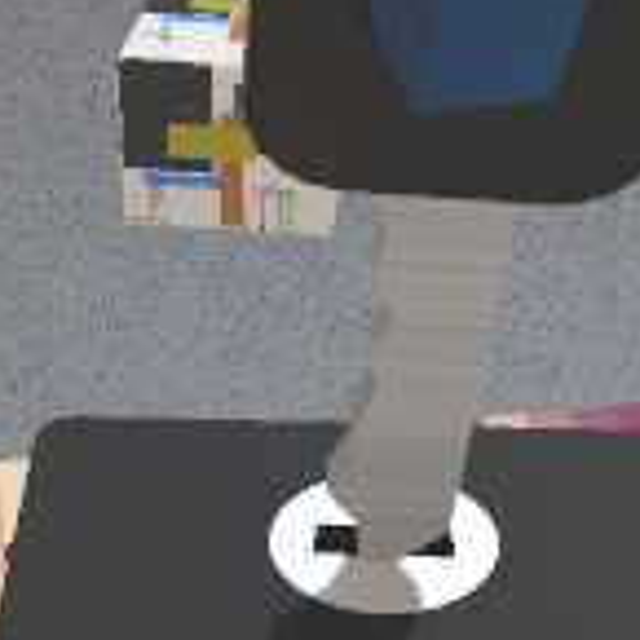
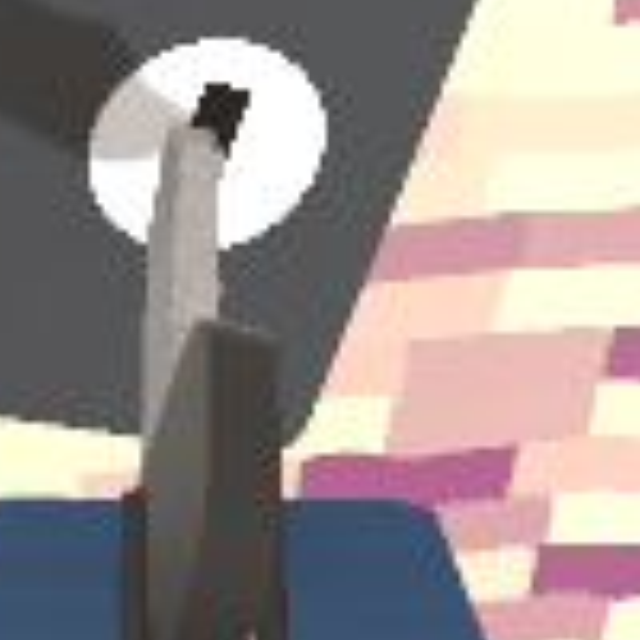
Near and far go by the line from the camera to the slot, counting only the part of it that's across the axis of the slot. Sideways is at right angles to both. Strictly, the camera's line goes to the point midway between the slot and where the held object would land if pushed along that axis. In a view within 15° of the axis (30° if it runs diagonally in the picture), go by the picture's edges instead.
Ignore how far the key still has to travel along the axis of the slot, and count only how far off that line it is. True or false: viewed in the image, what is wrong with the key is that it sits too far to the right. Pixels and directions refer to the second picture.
False

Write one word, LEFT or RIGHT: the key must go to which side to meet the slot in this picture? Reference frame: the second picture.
RIGHT

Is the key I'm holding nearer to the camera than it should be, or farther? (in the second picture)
It's nearer than it should be.

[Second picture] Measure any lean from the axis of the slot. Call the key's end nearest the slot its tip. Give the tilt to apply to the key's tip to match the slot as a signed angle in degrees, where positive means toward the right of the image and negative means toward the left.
-13°

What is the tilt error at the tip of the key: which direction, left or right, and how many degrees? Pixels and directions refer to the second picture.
Right, 13°
